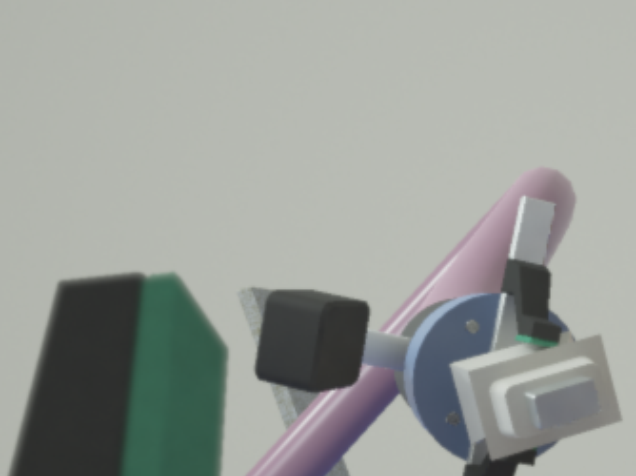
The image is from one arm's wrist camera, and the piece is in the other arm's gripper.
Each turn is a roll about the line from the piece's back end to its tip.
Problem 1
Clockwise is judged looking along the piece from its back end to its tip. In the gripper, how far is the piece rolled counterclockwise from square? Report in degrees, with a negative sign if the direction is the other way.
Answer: -26

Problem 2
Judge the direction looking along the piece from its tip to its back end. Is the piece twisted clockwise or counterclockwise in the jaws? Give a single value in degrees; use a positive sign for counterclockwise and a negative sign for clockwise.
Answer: 26
